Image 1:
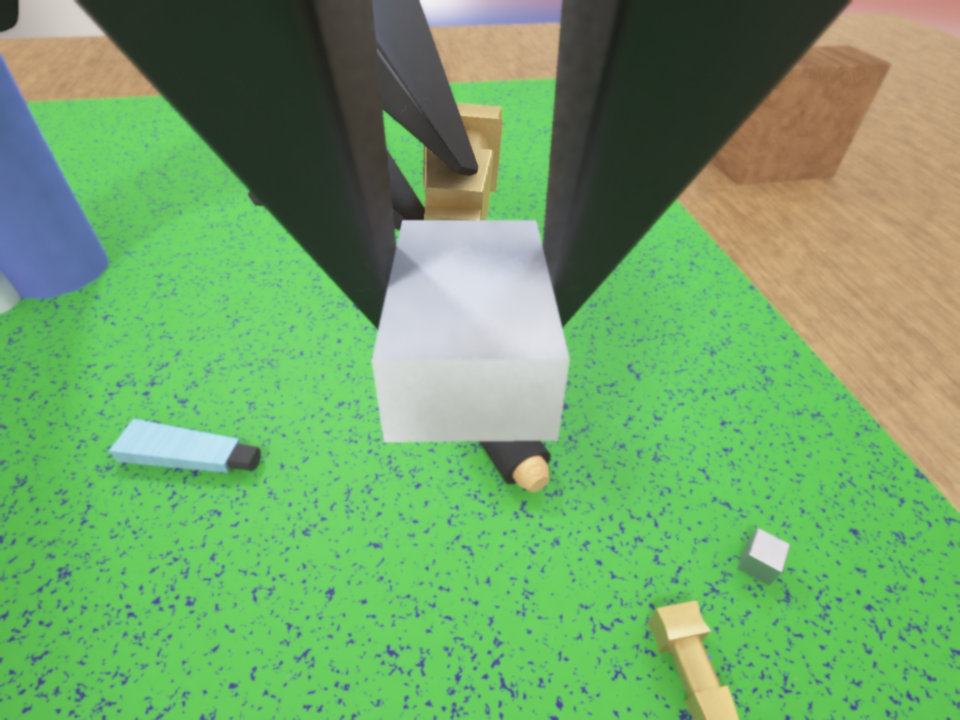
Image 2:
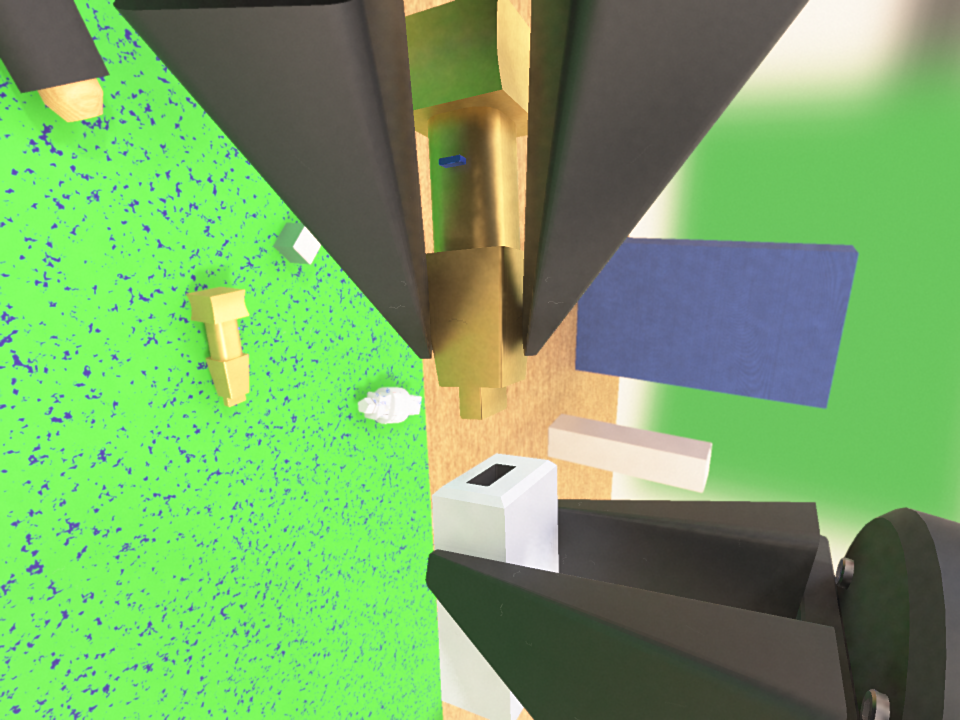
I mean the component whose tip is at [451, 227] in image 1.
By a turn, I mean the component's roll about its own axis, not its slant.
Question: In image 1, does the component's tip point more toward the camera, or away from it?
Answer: Toward
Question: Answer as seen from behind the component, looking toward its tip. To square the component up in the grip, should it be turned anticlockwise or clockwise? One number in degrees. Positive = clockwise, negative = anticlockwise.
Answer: -25
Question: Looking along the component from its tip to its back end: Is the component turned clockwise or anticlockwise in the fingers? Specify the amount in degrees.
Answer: 25 degrees anticlockwise
